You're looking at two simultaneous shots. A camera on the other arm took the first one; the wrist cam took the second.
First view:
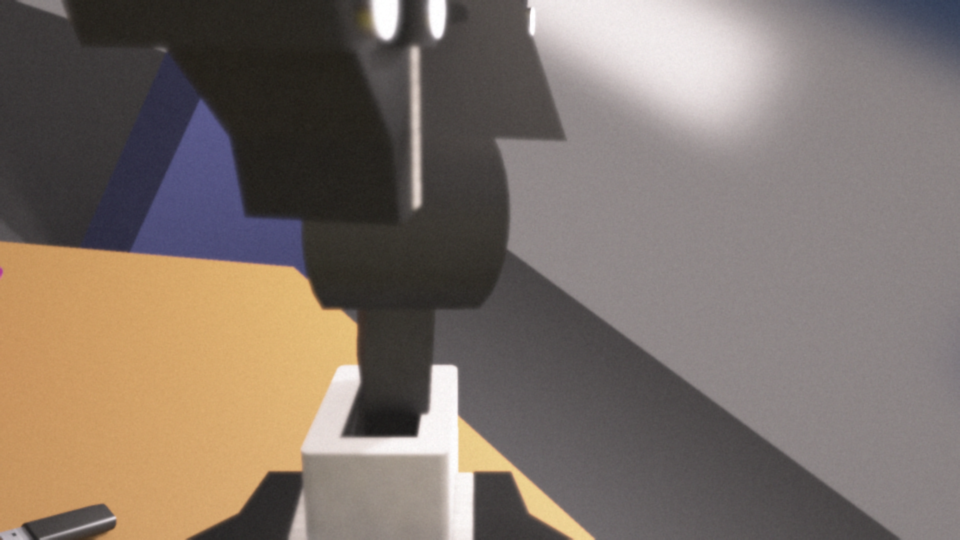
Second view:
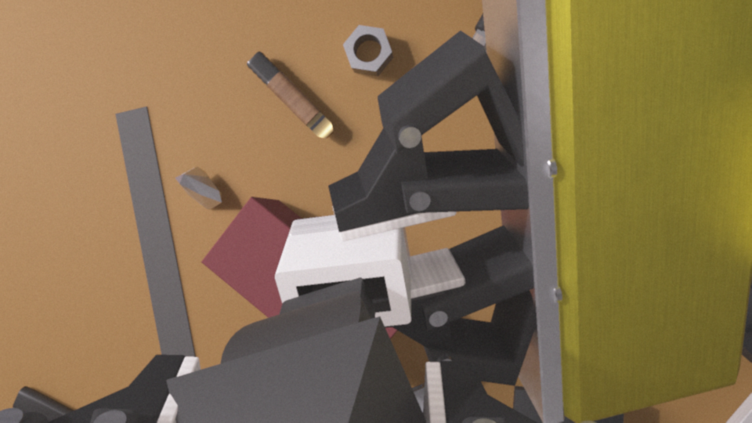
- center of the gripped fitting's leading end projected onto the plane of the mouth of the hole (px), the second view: (330, 300)
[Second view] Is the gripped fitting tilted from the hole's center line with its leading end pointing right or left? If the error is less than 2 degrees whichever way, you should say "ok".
ok
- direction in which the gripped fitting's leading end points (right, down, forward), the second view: [0.03, -0.42, 0.91]
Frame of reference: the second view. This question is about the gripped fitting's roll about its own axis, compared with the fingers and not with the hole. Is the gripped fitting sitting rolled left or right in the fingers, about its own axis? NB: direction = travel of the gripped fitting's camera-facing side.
left
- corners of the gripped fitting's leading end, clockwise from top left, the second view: (285, 300), (360, 277), (373, 306), (299, 328)
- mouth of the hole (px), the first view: (387, 403)
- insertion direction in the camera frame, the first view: [0.00, 0.97, 0.25]
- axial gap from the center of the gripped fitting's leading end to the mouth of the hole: 1.2 mm
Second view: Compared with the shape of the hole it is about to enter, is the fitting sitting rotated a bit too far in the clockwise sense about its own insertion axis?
No
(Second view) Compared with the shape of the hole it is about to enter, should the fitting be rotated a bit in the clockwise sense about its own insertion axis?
Yes
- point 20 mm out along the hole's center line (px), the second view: (334, 361)
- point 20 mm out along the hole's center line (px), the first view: (383, 254)
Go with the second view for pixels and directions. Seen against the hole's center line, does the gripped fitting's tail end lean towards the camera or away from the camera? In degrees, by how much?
towards, 4 degrees
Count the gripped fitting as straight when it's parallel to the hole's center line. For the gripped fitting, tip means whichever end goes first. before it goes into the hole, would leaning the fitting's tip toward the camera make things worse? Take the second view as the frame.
no
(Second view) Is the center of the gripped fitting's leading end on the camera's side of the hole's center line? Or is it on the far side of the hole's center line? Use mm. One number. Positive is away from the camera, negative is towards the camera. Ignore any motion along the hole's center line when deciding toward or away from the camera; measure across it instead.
0.9
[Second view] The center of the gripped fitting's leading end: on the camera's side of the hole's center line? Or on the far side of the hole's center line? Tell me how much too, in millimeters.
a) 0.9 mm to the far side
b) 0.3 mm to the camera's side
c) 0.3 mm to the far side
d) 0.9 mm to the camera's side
a
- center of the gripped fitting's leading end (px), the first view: (390, 386)
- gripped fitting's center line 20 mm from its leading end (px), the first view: (395, 240)
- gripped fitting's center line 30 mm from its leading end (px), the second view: (312, 398)
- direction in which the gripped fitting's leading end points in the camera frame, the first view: [-0.06, 0.96, 0.28]
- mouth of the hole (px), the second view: (343, 298)
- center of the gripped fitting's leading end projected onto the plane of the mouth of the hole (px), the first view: (390, 394)
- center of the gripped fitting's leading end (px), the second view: (329, 303)
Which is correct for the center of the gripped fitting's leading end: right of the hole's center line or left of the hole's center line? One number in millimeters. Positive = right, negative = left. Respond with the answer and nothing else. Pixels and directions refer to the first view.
0.4
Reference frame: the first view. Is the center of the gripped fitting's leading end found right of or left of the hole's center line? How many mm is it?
right, 0.4 mm
